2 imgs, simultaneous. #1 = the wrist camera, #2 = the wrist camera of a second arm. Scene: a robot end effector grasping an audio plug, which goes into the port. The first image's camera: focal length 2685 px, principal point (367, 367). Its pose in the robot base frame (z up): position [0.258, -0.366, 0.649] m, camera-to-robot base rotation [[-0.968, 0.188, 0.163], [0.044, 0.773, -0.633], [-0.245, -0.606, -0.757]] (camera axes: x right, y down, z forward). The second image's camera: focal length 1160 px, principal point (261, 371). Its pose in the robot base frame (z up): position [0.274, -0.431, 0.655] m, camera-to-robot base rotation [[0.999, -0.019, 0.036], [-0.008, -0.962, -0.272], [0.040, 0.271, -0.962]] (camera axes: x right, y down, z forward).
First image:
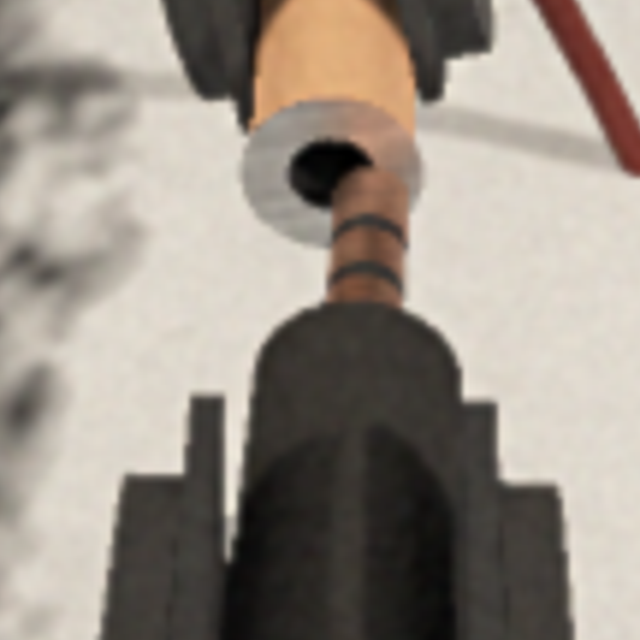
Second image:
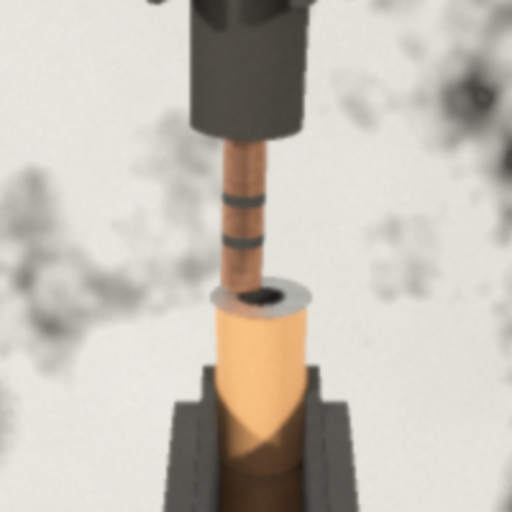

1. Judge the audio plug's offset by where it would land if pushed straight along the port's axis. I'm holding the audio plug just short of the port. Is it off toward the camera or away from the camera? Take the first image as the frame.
It's off away from the camera.
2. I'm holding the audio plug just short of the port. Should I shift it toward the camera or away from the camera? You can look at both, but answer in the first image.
I should shift it toward the camera.
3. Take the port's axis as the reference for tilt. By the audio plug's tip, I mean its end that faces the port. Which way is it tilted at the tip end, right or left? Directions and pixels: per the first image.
right
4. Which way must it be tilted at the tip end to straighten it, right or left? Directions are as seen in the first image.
left
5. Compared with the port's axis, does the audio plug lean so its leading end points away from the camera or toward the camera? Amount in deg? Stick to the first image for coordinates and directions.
0°
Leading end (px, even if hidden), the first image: (372, 192)
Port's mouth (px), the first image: (332, 174)
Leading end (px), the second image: (241, 288)
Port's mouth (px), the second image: (261, 296)
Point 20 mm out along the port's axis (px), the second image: (261, 51)
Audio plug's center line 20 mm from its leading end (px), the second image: (248, 46)
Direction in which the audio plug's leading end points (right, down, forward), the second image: [-0.04, 0.88, 0.47]
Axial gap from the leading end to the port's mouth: 0 mm
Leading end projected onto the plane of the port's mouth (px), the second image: (241, 290)
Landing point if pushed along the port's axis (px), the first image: (372, 189)
